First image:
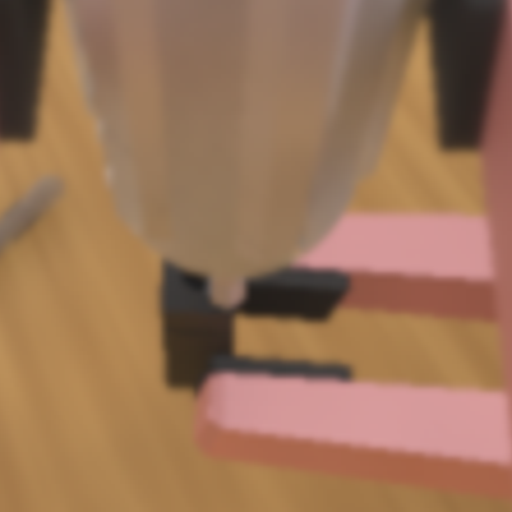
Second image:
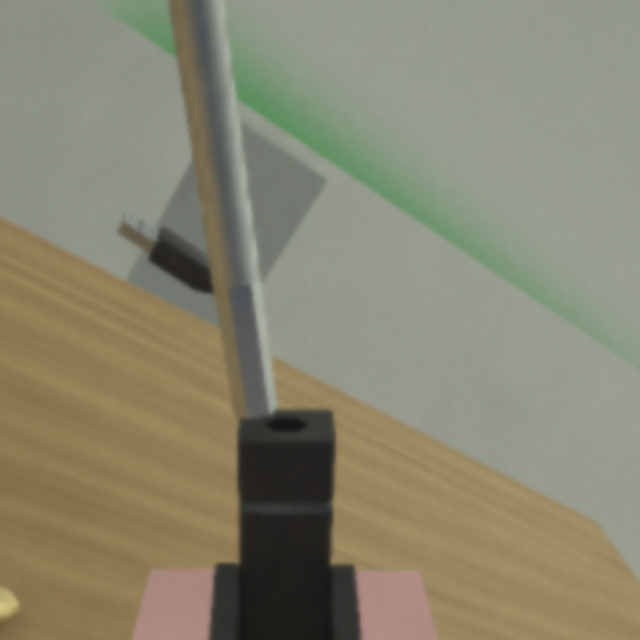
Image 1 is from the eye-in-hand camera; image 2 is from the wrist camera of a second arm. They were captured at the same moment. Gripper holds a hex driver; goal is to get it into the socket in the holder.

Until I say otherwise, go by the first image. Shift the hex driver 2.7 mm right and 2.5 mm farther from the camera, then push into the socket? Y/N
No. That move goes the wrong way. Tilt the hex driver's back end 8 degrees farther from the camera, pivoting on its tip. Roll it 11 degrees clockwise, as seen from its back end. Shift the hex driver 2.7 mm left and 2.5 mm farther from the camera. Then slide it straight in.
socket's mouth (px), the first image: (198, 273)
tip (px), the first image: (226, 291)
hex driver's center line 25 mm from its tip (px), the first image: (229, 224)
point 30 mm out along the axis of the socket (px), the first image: (197, 141)
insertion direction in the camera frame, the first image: [-0.01, 0.49, 0.87]
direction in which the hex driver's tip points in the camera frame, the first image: [-0.01, 0.37, 0.93]
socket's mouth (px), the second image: (286, 424)
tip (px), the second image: (255, 413)
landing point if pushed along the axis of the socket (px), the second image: (256, 436)
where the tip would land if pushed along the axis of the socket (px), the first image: (226, 298)
